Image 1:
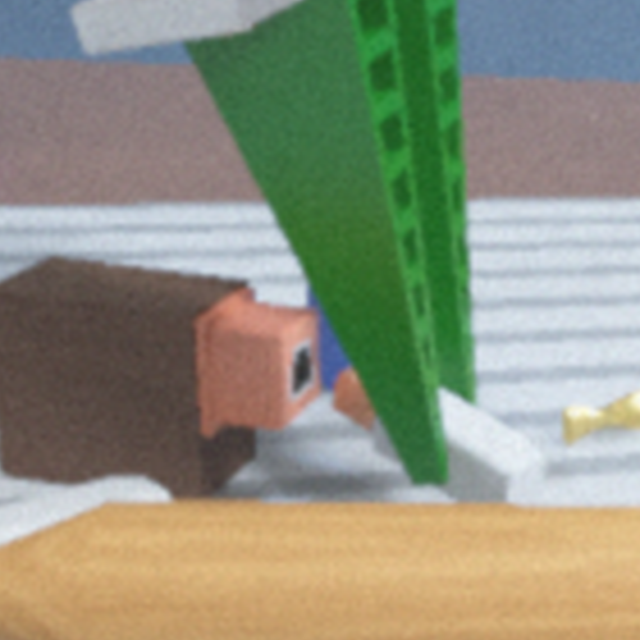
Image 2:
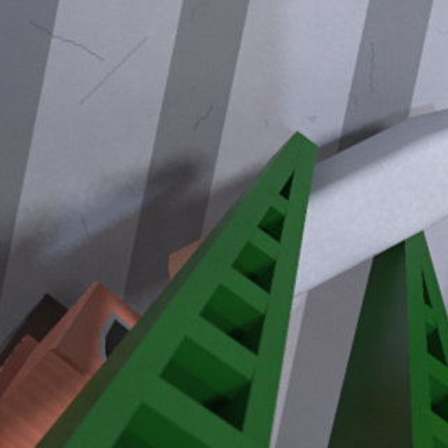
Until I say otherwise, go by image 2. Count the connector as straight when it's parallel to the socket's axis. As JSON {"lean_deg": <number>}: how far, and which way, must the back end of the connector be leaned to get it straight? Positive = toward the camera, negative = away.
{"lean_deg": 15.9}
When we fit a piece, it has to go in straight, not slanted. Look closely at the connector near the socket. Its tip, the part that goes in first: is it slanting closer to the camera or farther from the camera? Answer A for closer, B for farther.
A
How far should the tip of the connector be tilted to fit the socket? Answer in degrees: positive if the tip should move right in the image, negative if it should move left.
+22.9°
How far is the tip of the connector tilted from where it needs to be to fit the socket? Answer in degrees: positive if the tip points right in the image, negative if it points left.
-22.9°
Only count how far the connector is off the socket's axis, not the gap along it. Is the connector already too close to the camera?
No
